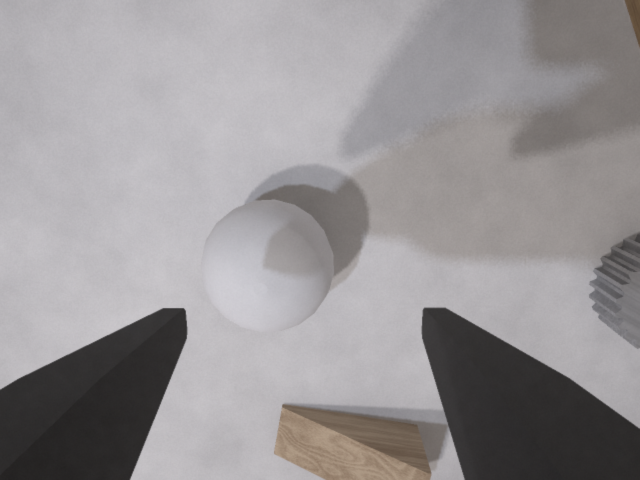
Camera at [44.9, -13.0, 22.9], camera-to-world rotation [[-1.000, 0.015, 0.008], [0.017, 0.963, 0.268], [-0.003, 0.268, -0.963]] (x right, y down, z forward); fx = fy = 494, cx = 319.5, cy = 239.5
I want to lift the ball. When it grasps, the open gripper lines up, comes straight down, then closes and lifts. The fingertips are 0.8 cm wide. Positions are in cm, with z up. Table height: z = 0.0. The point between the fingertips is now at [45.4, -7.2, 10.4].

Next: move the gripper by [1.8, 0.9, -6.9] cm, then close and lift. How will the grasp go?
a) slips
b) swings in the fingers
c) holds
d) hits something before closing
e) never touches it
c

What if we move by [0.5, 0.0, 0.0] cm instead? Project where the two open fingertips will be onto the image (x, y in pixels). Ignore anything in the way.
[169, 321] and [405, 321]

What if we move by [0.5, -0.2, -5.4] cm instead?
[210, 255] and [381, 254]
